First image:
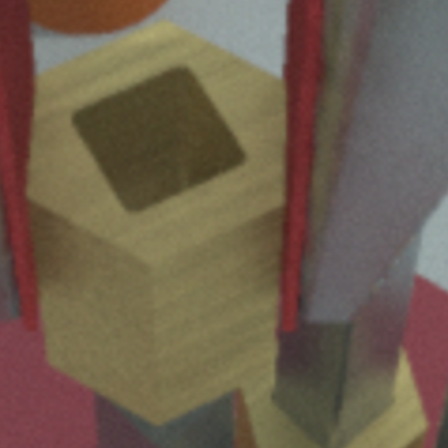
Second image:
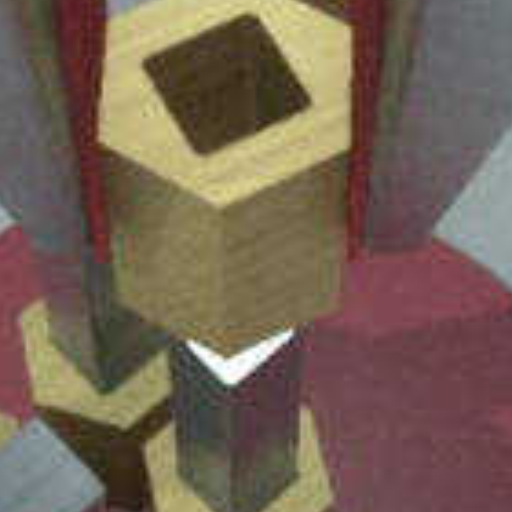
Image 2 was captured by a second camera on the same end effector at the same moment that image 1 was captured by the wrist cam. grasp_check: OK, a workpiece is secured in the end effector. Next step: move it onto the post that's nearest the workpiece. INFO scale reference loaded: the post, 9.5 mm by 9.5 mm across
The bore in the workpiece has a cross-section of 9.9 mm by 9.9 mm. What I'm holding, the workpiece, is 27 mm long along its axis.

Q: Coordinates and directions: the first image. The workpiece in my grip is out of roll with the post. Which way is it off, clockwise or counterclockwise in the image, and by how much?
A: Clockwise, by 15°.
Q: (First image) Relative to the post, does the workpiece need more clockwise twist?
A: No.
